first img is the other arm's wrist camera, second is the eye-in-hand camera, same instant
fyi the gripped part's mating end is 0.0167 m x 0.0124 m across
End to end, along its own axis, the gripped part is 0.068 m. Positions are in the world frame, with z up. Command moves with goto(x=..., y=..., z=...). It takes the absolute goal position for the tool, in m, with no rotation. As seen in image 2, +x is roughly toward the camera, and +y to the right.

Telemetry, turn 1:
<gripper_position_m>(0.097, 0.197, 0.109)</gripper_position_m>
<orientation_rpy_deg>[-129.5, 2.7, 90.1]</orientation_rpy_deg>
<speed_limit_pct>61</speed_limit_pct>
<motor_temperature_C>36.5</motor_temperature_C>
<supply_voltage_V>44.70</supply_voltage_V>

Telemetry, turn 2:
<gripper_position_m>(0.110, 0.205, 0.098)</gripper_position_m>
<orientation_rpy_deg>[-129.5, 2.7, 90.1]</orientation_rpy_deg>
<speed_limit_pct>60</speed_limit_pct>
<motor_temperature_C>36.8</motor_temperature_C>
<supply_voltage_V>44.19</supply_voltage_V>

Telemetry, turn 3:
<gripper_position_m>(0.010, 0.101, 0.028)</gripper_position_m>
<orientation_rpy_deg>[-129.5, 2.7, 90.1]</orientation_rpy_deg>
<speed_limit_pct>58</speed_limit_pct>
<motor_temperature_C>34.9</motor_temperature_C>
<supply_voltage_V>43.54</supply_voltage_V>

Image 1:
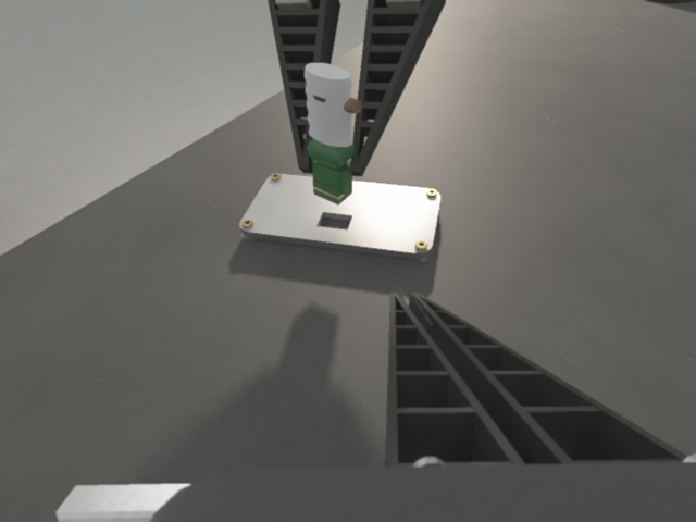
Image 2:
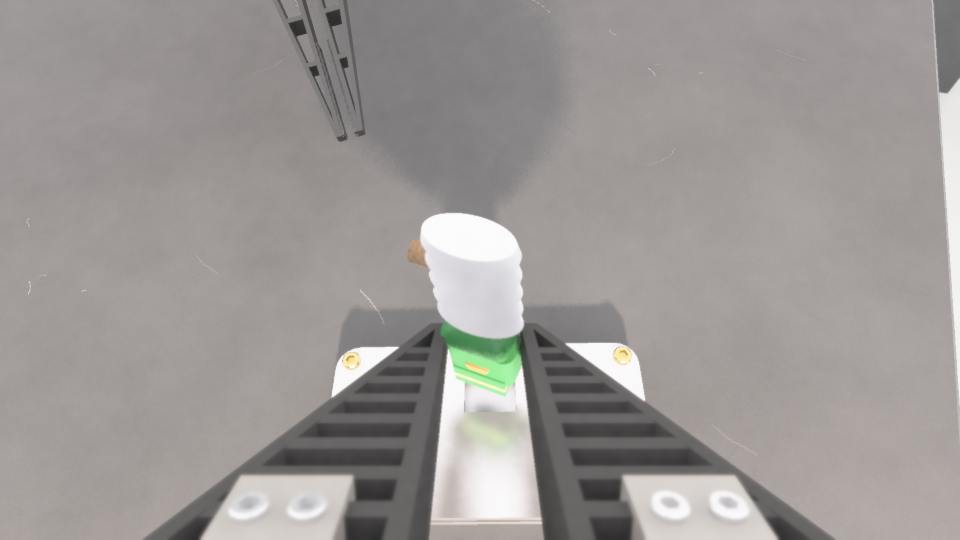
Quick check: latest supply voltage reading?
43.54 V
